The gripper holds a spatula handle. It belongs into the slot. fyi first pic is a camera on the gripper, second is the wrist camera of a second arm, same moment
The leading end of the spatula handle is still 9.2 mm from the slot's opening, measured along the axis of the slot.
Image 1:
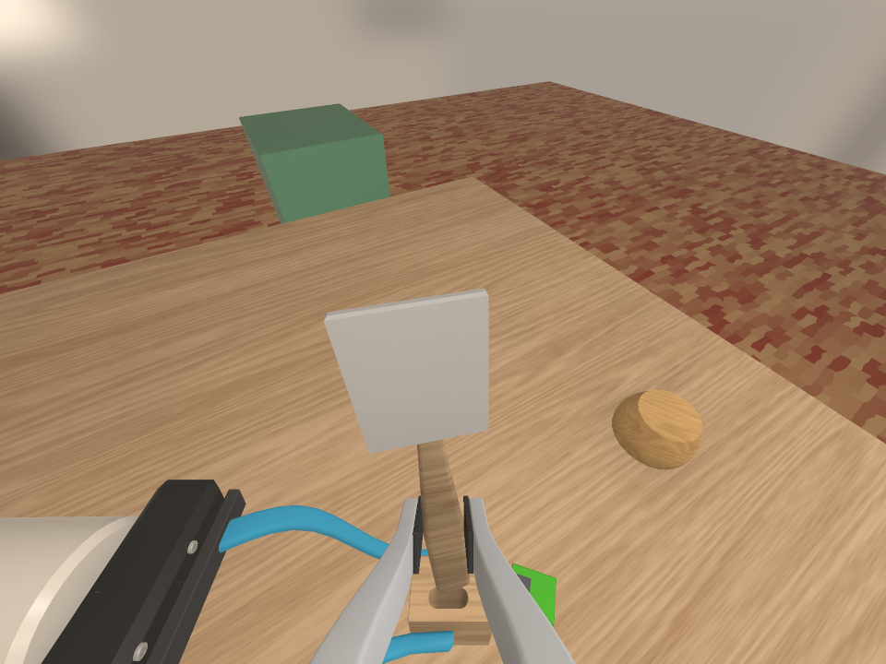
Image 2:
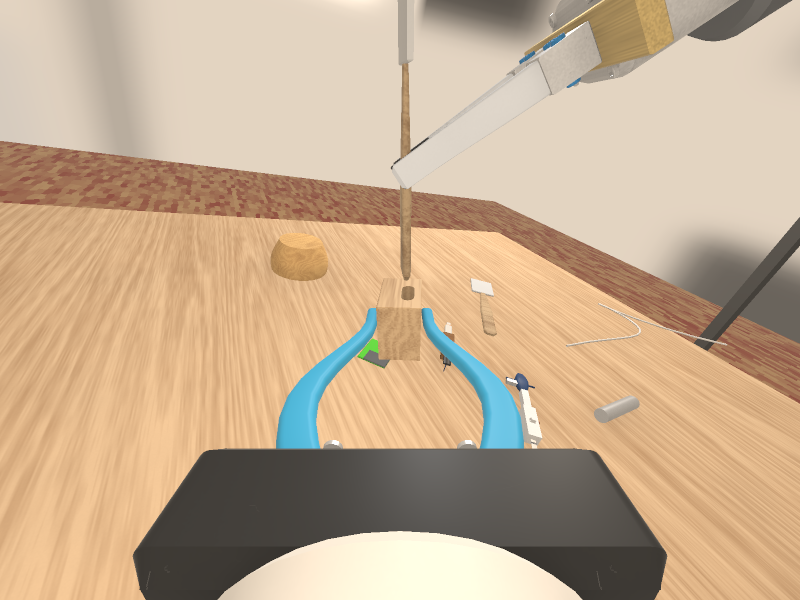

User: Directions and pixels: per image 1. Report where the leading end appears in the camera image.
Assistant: (453, 585)
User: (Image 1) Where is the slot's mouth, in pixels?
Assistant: (448, 597)
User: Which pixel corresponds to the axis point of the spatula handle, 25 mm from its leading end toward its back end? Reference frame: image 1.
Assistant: (449, 561)
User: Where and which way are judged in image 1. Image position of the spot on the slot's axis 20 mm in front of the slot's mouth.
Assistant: (448, 580)
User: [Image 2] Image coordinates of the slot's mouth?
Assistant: (407, 292)
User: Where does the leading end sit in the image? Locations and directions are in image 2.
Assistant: (405, 276)
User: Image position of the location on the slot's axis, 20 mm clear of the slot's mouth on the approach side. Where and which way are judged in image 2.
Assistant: (408, 261)
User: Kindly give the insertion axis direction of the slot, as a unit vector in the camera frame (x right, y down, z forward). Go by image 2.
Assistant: [0.01, 0.87, 0.50]
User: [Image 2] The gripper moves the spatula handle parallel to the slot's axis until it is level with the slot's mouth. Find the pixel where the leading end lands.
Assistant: (405, 291)
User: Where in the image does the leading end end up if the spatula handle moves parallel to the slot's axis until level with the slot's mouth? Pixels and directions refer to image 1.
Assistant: (453, 593)
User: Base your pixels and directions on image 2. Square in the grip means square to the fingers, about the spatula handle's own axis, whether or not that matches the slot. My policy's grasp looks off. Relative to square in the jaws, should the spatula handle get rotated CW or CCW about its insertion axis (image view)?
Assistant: CW
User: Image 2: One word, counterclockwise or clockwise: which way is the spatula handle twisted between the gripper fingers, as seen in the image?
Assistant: counterclockwise
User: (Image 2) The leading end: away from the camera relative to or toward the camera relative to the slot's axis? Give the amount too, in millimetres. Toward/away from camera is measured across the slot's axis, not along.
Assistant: 2.3 mm away
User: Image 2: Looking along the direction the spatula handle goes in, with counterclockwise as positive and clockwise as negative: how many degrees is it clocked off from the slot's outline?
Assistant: 10°
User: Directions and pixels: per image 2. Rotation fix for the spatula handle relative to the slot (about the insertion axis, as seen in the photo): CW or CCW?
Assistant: CW
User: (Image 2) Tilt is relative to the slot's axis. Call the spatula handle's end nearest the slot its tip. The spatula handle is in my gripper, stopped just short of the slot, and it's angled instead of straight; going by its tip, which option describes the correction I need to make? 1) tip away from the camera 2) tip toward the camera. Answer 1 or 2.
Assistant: 2
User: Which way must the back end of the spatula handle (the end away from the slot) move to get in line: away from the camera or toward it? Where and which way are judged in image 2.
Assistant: Away from the camera
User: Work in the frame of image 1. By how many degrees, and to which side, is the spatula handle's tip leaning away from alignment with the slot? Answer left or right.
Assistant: 4 degrees, right
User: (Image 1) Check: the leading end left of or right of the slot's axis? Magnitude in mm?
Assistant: 2.1 mm right
